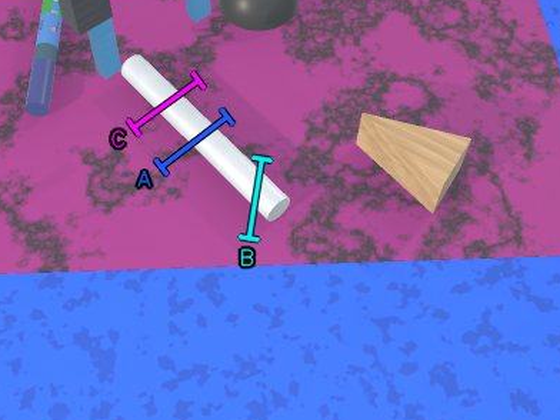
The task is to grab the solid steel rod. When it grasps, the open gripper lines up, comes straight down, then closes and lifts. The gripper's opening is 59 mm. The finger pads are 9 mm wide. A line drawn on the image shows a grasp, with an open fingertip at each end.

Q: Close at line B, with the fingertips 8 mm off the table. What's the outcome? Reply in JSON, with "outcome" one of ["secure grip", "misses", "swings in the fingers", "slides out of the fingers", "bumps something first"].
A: {"outcome": "swings in the fingers"}
